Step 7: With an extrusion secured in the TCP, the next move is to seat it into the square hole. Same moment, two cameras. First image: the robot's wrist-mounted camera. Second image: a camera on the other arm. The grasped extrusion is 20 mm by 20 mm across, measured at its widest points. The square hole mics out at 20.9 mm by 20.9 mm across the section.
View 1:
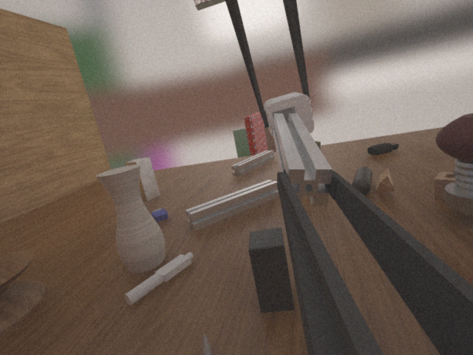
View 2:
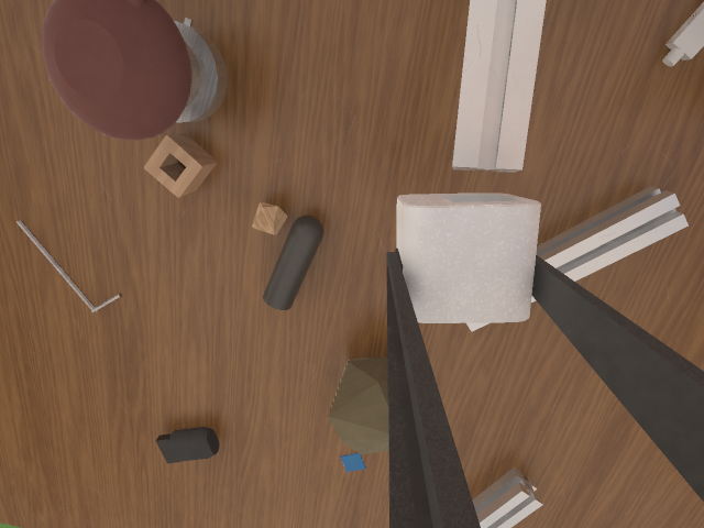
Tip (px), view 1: (285, 124)
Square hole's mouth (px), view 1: (285, 120)
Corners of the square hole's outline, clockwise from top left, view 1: (271, 112), (294, 106), (298, 128), (276, 134)
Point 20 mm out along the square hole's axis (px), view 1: (289, 124)
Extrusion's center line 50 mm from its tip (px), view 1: (291, 142)
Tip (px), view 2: (484, 169)
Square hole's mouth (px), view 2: (477, 198)
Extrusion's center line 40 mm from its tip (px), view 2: (501, 34)
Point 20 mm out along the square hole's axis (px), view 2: (481, 133)
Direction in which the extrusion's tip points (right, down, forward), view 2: [-0.06, 0.98, 0.20]
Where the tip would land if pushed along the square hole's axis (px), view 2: (483, 197)
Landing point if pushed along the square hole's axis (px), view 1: (283, 123)
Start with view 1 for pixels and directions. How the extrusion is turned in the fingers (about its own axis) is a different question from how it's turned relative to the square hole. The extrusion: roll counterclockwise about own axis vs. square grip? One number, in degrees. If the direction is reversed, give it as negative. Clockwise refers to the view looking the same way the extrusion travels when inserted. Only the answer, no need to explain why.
0.1
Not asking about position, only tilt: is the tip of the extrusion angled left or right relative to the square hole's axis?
Right
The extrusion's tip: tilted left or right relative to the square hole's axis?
Right
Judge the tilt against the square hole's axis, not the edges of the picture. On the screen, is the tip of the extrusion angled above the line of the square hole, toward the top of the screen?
Yes
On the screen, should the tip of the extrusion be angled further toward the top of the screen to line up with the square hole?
No
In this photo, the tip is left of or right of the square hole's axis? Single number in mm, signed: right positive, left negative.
-1.6
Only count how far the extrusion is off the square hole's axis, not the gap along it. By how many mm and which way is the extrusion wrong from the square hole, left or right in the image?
1.6 mm left
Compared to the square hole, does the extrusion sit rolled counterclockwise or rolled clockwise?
Clockwise
